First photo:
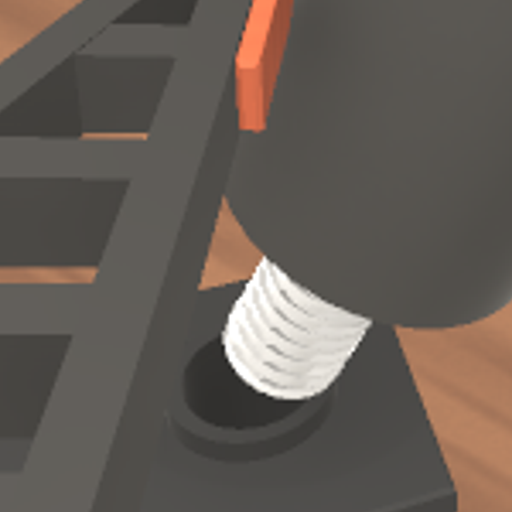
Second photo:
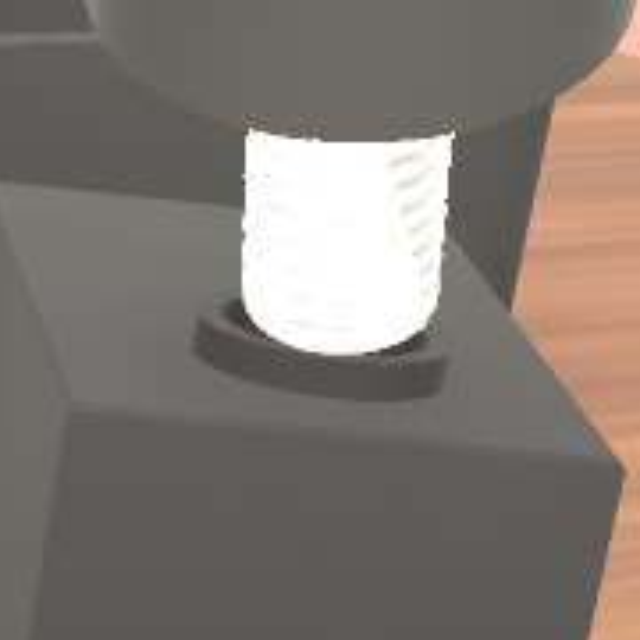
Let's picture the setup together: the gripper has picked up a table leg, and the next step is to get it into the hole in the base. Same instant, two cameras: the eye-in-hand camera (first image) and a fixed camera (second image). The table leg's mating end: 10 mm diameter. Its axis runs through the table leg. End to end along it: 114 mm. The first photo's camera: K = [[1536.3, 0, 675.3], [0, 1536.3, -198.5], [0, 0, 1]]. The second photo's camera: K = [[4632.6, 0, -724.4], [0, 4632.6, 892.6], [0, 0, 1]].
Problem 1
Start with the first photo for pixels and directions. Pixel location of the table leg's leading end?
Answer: (281, 348)
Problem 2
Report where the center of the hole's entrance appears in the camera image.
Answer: (251, 375)
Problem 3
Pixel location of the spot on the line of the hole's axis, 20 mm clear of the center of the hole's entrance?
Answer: (240, 175)
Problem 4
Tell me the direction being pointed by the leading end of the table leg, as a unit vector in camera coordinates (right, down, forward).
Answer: [-0.49, 0.78, 0.39]
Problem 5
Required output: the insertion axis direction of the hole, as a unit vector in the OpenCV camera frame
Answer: [-0.08, 0.90, 0.43]
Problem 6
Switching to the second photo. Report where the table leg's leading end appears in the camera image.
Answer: (339, 298)
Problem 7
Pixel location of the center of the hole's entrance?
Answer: (324, 325)
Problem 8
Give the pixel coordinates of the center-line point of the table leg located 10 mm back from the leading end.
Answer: (348, 137)
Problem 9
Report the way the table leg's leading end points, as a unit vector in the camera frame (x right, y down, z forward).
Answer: [0.11, 0.70, 0.70]
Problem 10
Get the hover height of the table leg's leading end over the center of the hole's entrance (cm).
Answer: 0.21 cm
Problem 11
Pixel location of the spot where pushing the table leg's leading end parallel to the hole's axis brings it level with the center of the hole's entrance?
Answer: (331, 337)
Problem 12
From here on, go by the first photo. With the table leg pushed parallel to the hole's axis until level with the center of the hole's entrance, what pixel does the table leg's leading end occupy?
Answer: (282, 368)
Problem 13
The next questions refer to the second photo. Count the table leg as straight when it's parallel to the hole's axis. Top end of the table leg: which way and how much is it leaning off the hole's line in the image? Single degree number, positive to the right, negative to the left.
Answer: -6°
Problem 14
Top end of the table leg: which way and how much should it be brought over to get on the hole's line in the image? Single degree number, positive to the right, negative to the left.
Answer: 6°
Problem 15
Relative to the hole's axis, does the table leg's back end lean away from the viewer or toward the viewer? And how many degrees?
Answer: toward, 24°
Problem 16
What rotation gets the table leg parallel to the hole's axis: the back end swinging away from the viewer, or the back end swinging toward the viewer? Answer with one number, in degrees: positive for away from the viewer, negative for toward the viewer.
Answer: 24
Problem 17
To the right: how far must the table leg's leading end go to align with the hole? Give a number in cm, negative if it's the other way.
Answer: -0.05
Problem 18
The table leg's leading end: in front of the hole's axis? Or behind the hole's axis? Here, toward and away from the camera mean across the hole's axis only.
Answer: in front
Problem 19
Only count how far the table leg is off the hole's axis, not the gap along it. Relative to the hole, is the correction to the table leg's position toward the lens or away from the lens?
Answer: Away from the lens
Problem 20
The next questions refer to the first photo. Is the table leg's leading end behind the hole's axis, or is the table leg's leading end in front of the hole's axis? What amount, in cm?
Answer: behind, 0.03 cm
